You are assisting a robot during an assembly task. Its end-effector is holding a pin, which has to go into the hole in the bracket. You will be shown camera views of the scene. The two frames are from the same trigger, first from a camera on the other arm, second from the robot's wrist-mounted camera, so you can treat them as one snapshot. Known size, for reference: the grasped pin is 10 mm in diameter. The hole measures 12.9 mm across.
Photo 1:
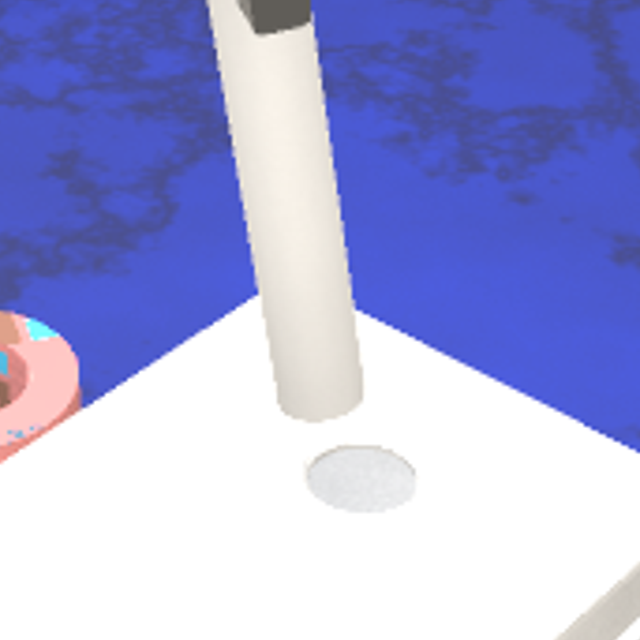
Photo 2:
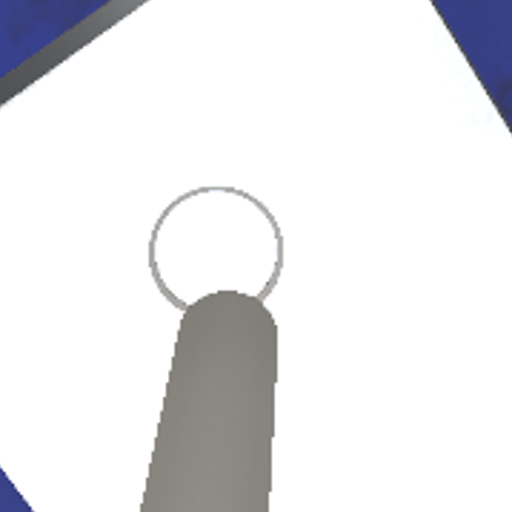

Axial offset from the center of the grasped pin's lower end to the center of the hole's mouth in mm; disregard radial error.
13.3 mm

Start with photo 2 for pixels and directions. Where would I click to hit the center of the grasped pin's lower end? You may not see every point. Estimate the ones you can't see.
(228, 338)

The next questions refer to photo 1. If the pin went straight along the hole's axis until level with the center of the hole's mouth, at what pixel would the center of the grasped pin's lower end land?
(317, 485)

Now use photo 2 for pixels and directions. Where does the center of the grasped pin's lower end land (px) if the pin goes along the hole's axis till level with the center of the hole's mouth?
(224, 307)

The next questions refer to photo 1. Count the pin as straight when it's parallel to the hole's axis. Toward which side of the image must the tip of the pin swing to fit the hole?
Left

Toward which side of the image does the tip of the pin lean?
Right

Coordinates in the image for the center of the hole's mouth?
(362, 473)

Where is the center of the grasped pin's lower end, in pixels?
(321, 395)

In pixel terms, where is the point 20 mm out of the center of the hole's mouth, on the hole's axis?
(371, 336)

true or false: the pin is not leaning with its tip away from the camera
true

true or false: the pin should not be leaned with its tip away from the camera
false

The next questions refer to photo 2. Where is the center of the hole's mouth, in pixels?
(216, 253)

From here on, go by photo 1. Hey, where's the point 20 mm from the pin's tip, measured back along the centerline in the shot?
(297, 245)

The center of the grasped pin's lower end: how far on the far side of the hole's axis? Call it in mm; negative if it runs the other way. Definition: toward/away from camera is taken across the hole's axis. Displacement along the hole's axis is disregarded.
-2.6

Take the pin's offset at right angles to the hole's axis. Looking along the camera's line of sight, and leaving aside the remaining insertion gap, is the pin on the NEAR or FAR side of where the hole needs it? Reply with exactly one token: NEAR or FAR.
NEAR

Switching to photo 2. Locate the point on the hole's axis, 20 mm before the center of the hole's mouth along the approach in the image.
(221, 296)

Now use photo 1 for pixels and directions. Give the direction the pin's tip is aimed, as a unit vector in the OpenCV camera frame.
[0.18, 0.81, 0.56]

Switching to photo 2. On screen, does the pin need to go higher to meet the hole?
Yes

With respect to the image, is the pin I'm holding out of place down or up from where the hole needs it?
down

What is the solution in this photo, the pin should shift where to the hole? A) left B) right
A
